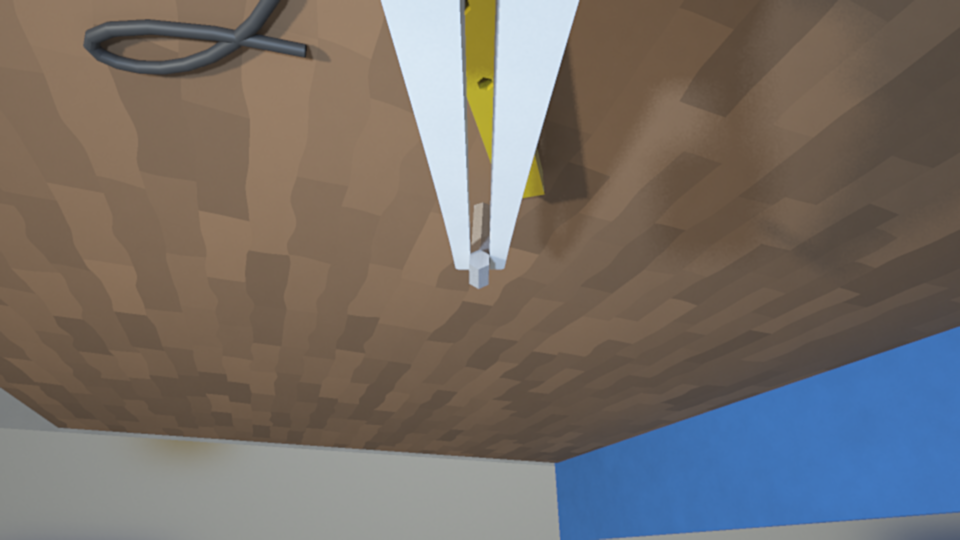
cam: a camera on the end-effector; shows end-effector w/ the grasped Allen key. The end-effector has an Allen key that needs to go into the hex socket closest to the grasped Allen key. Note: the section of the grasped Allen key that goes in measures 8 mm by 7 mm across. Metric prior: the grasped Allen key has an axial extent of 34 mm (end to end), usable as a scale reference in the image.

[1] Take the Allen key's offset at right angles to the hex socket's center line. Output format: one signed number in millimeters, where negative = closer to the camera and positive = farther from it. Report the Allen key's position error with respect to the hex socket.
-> -6.6

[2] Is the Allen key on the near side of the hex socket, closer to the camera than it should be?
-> Yes

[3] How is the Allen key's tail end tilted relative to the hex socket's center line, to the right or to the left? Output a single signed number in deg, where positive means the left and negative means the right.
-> +3

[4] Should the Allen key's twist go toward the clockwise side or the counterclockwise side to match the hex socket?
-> counterclockwise
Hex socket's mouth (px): (485, 84)
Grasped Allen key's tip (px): (483, 207)
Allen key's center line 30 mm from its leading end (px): (479, 273)
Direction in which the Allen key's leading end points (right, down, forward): [0.05, -0.87, 0.50]

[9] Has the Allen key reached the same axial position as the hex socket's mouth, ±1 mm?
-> No
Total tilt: 3°
